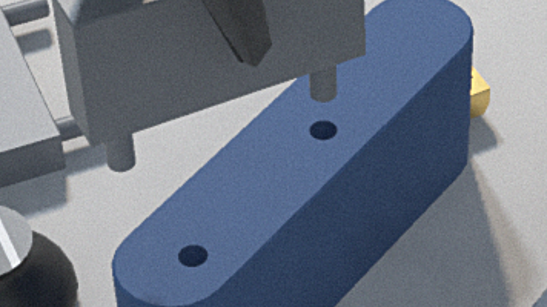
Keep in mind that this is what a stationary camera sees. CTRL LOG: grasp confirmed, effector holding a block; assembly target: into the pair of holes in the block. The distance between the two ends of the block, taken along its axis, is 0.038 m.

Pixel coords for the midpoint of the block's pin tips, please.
(224, 129)

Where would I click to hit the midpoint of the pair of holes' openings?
(260, 191)

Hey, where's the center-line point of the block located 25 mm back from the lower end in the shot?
(214, 23)

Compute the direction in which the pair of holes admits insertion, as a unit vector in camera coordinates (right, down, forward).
[-0.02, 0.68, 0.73]

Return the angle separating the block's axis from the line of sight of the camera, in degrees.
48 deg

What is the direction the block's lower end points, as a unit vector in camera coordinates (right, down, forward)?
[0.00, 0.71, 0.70]

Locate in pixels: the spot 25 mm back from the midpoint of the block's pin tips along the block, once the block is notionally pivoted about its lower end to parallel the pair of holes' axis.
(216, 27)

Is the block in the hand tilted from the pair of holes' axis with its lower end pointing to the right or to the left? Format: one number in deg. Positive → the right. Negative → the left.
1

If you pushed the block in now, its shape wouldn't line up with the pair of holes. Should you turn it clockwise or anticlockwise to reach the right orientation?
Turn it anticlockwise.

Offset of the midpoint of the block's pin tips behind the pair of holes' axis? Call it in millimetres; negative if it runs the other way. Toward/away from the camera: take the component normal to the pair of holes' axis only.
0

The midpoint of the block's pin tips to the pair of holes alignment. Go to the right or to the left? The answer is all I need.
right

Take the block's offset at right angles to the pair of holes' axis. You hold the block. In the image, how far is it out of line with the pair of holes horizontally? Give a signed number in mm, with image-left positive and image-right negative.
+6 mm

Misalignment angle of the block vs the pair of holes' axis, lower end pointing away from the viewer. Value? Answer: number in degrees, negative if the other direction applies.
-3

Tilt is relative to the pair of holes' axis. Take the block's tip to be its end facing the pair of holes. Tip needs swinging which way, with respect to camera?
Away from the camera.

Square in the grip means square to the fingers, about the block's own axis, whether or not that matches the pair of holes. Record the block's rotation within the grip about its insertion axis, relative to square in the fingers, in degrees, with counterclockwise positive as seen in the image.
-28°

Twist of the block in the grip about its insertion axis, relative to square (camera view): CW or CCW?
CW
